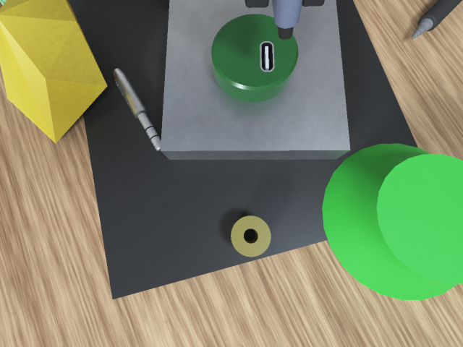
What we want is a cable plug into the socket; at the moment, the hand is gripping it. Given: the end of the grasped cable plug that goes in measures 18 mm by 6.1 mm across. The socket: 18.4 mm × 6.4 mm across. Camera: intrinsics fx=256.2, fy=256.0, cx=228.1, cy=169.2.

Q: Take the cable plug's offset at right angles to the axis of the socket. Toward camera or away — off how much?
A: 7.0 mm toward the camera.

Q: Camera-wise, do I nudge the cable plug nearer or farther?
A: farther

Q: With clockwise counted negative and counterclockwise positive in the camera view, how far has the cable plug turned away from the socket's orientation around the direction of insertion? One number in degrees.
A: +4°

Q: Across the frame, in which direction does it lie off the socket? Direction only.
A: right

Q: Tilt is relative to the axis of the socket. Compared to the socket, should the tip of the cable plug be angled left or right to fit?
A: Left.

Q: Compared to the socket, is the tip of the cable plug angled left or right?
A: Right.

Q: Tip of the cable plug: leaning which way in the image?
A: Right
